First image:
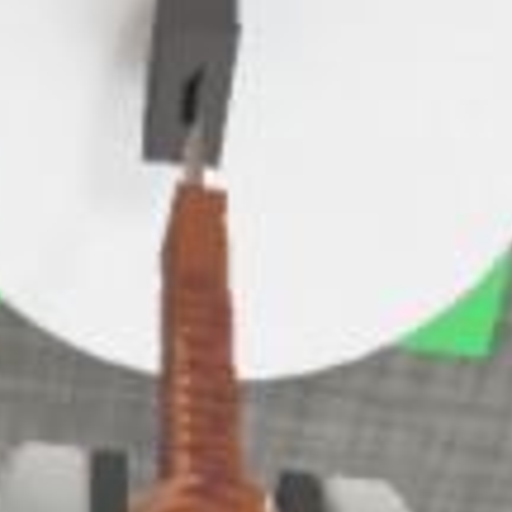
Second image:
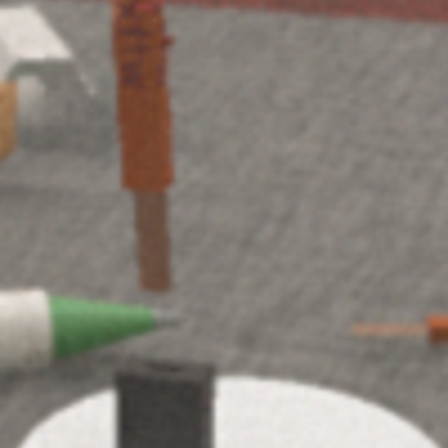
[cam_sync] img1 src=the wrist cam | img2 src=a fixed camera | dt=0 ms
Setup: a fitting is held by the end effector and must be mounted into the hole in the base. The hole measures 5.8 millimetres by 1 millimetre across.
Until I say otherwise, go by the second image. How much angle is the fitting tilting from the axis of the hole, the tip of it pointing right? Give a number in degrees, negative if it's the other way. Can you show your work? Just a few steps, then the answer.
Tip at [155, 291]
30 mm back along its center line: [141, 68]
If it were straight, that would be at [159, 69]
The difference has a component of 17.9 px left
At about 8.13 px/mm, that's 17.9 / 8.13 = 2.2 mm
Its rear end leans asin(2.2 / 30) = 4° that way, so its tip points right
So: 4

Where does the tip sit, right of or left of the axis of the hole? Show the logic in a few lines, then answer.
Tip at [155, 291], hole at [165, 367]
Gap along the axis ≈ 10.8 mm
Pushed straight in, it lands at [153, 366]
Its miss has a component of 11.7 px left
Scale that way ≈ 7.69 px/mm
Offset = 11.7 / 7.69 = 1.5 mm
So: left

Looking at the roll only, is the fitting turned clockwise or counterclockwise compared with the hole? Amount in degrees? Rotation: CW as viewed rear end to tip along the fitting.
5 deg clockwise

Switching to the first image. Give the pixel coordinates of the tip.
[190, 144]

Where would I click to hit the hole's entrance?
[189, 101]

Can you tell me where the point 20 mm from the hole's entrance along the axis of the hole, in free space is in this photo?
[189, 220]

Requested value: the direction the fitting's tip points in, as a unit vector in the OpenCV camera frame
[0.10, -0.47, 0.87]

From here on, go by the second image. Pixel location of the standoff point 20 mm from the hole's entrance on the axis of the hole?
[168, 226]

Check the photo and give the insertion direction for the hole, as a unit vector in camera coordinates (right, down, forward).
[0.06, 0.90, 0.42]

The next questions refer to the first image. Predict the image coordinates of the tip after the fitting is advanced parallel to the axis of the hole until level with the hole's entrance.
[191, 83]

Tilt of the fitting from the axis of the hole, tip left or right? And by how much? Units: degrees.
1 deg left
